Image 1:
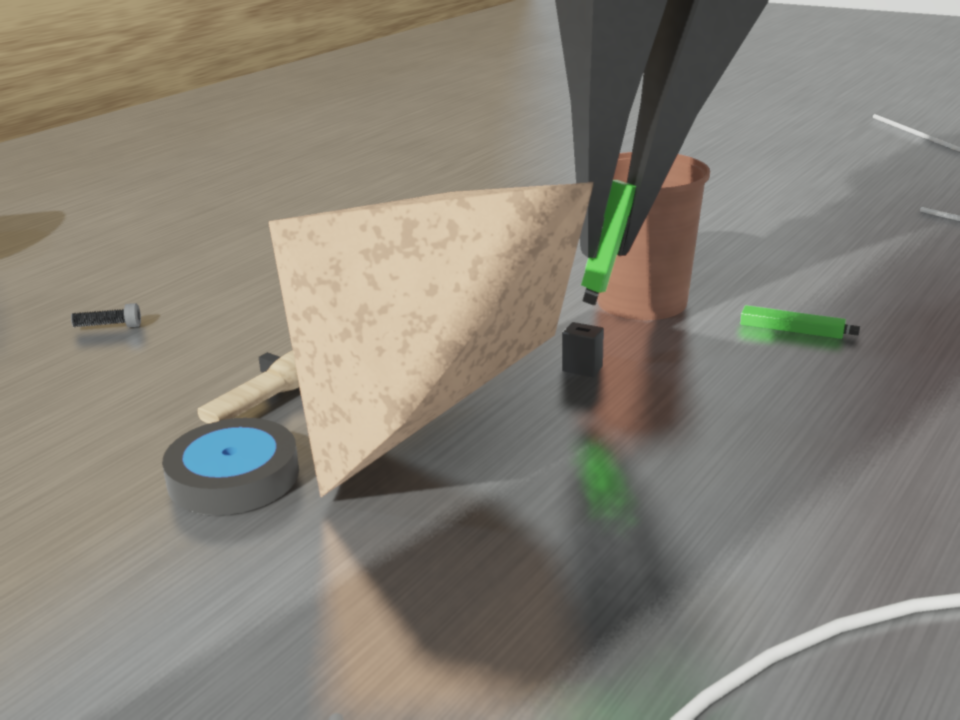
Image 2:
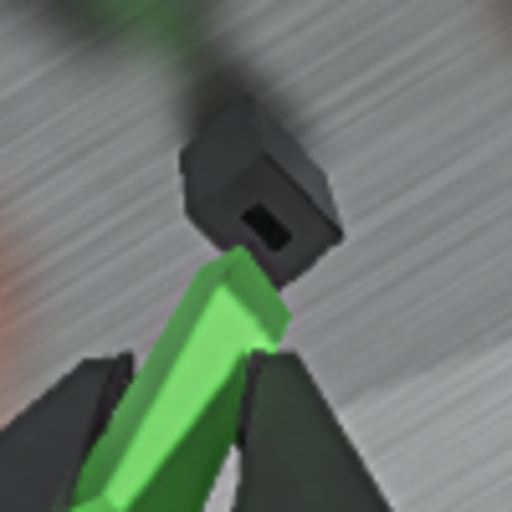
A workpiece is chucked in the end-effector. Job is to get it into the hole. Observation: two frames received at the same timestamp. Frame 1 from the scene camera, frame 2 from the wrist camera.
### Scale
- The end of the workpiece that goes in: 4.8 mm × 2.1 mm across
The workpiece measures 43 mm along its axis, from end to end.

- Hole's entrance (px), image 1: [583, 329]
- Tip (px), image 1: [588, 303]
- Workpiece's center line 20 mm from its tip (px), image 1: [605, 248]
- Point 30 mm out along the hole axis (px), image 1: [584, 249]
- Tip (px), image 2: [259, 265]
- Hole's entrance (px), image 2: [266, 227]
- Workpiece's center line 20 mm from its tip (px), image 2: [200, 380]
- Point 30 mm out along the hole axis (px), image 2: [301, 382]
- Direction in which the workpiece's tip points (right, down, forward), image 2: [0.14, -0.40, 0.91]
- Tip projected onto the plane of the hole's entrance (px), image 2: [250, 218]
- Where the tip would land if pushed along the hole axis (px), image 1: [588, 329]
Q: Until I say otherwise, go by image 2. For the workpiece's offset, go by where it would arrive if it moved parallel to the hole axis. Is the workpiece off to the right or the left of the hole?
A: It's off to the left.
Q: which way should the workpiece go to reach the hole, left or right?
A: right
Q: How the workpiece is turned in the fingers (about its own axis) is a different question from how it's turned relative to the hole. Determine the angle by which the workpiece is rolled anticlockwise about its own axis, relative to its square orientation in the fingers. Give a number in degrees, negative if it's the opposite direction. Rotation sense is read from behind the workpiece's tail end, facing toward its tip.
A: 31
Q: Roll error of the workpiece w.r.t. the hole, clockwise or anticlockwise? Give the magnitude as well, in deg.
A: 6° clockwise
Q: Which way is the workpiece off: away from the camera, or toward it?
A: toward
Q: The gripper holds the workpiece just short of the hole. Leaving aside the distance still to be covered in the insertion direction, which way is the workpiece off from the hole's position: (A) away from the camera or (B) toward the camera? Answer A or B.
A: B
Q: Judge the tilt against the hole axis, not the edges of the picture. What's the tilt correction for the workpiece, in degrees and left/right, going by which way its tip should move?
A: 18° left
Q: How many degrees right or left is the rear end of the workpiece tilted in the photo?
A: 18° left.
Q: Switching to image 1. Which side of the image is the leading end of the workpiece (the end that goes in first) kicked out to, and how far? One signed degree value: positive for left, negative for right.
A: 15°
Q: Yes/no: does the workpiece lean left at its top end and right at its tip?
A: no
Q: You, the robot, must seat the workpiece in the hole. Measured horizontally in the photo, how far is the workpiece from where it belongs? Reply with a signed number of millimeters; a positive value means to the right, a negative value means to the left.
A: +2 mm
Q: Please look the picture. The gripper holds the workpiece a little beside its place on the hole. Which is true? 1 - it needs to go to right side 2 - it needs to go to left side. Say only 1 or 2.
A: 2
